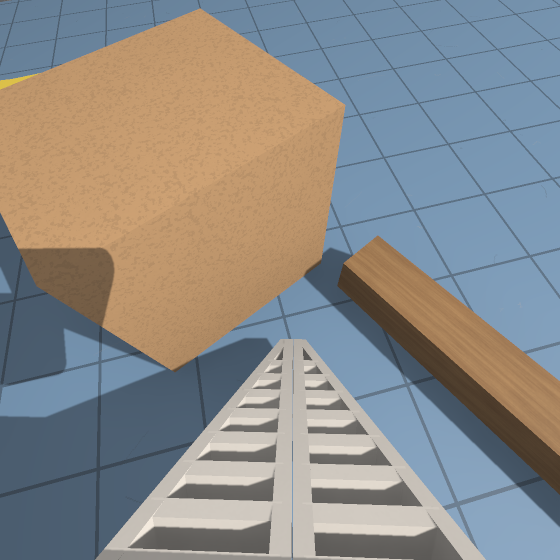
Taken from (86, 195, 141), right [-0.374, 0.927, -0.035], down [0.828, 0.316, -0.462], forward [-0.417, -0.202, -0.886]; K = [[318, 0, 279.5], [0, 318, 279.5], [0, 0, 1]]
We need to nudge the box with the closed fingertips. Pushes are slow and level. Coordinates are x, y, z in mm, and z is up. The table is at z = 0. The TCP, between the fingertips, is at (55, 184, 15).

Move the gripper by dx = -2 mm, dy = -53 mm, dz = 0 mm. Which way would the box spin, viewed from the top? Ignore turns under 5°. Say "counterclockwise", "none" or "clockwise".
clockwise

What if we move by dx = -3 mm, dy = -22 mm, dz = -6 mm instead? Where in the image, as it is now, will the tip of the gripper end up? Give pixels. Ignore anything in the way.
(247, 331)

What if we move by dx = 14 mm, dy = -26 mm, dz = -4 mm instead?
(222, 363)
